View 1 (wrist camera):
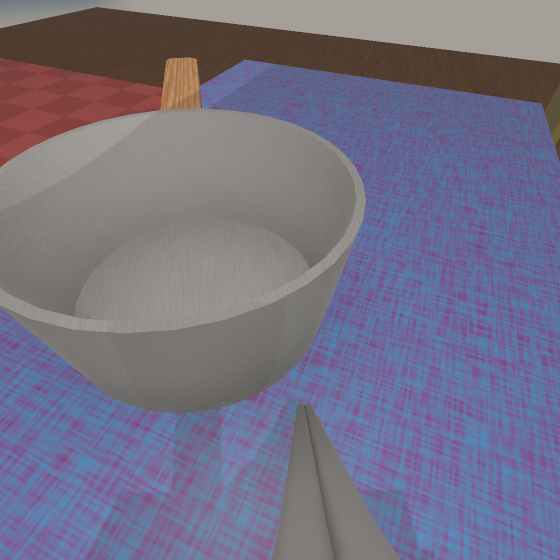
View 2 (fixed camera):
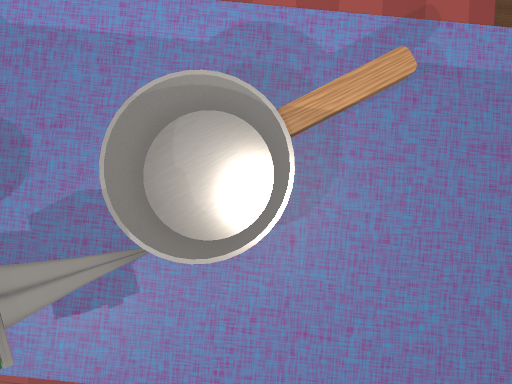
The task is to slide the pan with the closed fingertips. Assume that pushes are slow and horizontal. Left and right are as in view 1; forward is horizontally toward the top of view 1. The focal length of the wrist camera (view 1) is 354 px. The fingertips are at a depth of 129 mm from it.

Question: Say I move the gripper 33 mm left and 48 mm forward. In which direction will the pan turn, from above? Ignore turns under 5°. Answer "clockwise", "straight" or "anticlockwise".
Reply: straight

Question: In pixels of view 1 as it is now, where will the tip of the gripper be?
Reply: [226, 309]

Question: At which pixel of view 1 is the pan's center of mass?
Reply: [193, 249]

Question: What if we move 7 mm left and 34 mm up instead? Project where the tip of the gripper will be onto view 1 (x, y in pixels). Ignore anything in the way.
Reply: [287, 363]

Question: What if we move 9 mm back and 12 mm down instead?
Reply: [302, 451]
